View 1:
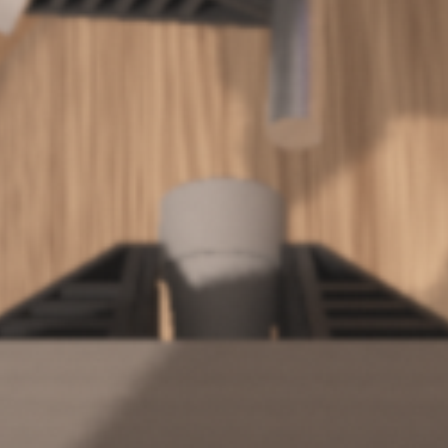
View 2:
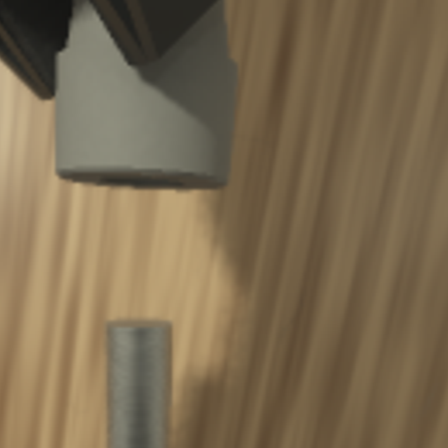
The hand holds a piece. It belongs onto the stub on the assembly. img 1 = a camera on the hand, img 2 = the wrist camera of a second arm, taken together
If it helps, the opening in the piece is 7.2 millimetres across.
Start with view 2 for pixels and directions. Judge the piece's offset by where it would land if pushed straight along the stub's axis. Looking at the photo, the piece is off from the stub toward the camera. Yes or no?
Yes

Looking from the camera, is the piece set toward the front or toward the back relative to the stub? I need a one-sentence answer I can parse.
It is set toward the front.

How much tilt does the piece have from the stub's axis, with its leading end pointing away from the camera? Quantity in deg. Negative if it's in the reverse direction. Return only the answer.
-5

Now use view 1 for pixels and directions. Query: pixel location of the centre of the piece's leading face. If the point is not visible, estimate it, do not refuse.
(223, 205)

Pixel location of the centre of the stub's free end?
(294, 133)

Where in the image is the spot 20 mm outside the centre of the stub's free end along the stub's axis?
(290, 282)

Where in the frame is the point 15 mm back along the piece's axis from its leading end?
(223, 331)

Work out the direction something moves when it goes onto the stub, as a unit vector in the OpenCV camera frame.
[0.06, -0.93, 0.37]

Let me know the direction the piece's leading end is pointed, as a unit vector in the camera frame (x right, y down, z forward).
[0.00, -0.95, 0.30]

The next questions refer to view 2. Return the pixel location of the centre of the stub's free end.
(138, 323)

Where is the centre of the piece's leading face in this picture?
(142, 181)

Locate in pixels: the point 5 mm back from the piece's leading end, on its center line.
(145, 114)

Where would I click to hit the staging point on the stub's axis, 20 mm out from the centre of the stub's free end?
(138, 89)

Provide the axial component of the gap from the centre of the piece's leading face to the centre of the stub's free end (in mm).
12.6 mm

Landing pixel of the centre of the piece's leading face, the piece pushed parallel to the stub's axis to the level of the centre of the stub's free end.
(141, 337)

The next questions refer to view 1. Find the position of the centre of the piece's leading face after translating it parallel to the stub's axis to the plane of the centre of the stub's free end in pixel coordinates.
(228, 112)
